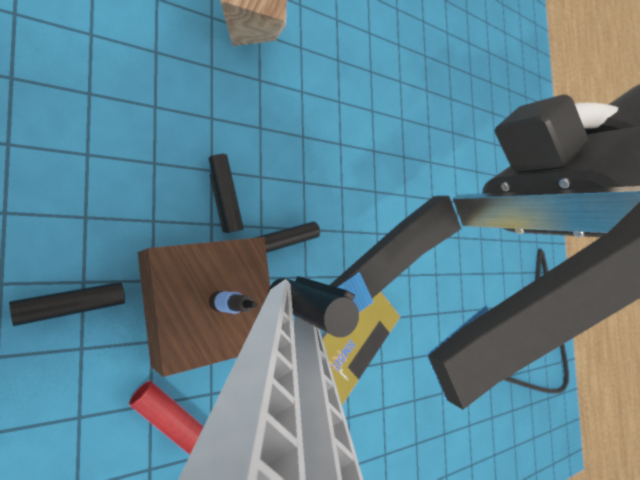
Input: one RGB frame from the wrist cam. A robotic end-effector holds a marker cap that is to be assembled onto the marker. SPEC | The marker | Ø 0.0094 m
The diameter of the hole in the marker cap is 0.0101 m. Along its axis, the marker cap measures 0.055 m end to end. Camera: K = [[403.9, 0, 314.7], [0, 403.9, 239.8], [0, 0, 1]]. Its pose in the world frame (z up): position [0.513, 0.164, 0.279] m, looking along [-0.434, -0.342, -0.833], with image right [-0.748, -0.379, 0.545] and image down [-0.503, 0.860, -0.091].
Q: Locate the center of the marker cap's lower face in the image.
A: (282, 292)
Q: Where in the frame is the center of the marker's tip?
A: (254, 304)
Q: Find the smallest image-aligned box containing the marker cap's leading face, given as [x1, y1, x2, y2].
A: [268, 277, 295, 307]
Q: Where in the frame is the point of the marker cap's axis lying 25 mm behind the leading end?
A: (305, 302)
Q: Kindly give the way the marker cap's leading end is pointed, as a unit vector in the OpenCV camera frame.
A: [-0.44, -0.04, 0.90]
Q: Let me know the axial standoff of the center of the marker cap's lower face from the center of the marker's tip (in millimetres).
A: 26.6
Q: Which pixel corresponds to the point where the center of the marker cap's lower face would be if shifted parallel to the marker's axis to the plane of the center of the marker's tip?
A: (257, 291)
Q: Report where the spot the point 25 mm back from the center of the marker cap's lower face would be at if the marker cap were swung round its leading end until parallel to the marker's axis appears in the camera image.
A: (311, 293)
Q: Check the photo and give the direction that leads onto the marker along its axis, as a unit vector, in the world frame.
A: [0.00, 0.00, -1.00]
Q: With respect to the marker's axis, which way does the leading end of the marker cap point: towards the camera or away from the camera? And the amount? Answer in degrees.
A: 5.9 degrees away
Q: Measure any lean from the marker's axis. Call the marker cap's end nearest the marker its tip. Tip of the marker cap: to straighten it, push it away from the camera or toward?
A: Toward
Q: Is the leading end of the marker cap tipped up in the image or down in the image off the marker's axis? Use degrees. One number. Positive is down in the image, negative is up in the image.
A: -8.2
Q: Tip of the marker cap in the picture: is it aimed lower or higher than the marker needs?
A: higher
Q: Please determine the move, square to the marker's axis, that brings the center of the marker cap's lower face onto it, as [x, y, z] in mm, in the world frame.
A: [-1.8, 6.4, 0.0]
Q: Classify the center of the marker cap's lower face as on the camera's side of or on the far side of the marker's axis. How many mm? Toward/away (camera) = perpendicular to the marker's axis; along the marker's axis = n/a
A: 0.8 mm to the far side
